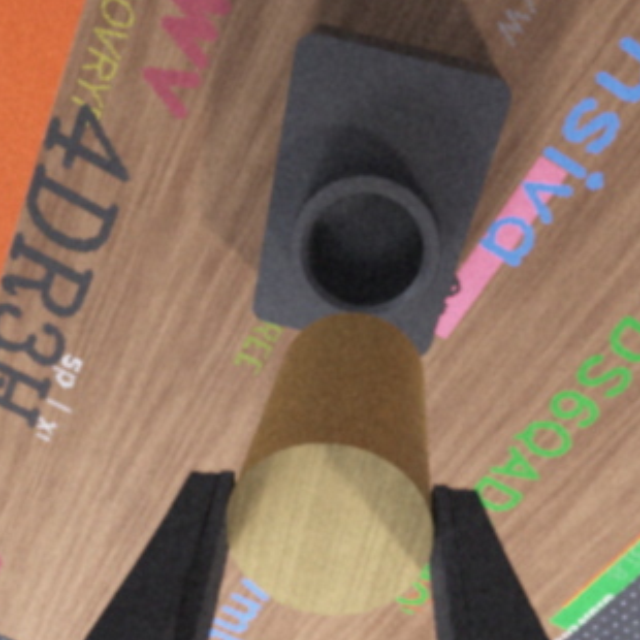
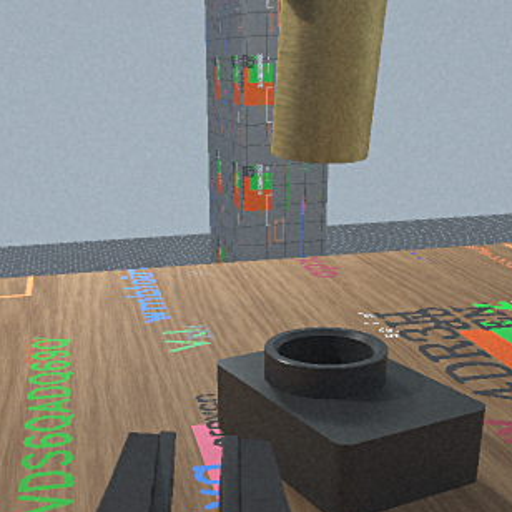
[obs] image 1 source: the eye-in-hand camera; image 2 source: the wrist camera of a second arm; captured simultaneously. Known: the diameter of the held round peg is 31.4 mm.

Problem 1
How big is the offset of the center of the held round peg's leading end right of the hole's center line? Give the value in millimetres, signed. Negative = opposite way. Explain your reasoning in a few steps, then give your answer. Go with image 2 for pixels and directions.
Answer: Leading end at [319, 153], hole at [325, 345]
Gap along the axis ≈ 65.5 mm
Pushed straight in, it lands at [313, 343]
Its miss has a component of 12.5 px left
Scale that way ≈ 2.83 px/mm
Offset = 12.5 / 2.83 = 4.4 mm
So: -4.4

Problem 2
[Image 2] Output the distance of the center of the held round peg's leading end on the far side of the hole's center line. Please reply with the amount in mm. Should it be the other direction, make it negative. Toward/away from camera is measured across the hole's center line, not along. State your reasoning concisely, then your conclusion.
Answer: Image 2: leading end at [319, 153], hole at [325, 345]
Image 1: leading end at [351, 381], hole at [364, 254]
Let g be the gap along the axis, d the offset away from image 2's camera, and s the offset to the right in image 2
s ≈ -4.4 mm
In image 2 it looks 62.7 mm out along the axis: 0.94 g + 0.34 d = 62.7
In image 1 it looks 1.6 mm across the axis (right is positive): -0.64 d - 0.77 s = 1.6
Solving: g = 65.7 mm, d = 2.8 mm
So: 2.8

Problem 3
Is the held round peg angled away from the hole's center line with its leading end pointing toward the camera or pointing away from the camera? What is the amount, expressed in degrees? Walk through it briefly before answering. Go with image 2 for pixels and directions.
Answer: If it were straight, the held round peg would be seen about 83° from end-on
It's seen about 80° from end-on
Its back end leans 83 - 80 = 3° toward the camera, so its leading end points away from the camera
So: 3° away

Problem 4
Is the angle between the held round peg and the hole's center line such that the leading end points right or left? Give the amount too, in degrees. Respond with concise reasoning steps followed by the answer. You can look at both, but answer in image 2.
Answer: Leading end at [319, 153]
30 mm back along its center line: [328, 54]
If it were straight, that would be at [322, 54]
The difference has a component of 6.5 px right
At about 3.26 px/mm, that's 6.5 / 3.26 = 2.0 mm
Its back end leans asin(2.0 / 30) = 4° that way, so its leading end points left
So: 4° left

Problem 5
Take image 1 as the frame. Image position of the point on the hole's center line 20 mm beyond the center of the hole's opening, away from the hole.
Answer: [360, 280]

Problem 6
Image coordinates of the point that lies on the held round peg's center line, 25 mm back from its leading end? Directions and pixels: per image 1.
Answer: [343, 434]

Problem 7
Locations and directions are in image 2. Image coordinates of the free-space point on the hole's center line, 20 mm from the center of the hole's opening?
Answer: [327, 291]

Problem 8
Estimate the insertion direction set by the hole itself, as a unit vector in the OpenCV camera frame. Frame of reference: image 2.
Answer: [0.04, 0.92, 0.40]

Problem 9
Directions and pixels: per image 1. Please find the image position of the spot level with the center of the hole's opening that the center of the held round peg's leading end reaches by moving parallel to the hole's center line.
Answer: [367, 271]
